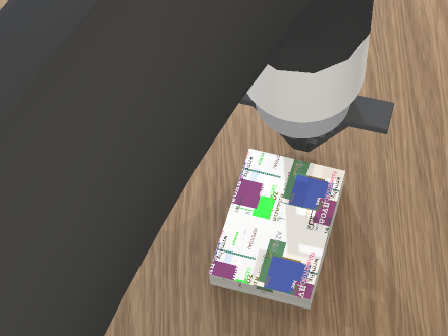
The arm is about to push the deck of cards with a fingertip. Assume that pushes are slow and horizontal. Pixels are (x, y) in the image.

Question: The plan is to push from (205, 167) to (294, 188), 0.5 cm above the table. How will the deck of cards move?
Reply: It slides, and turns clockwise by about 35° (seen from above).
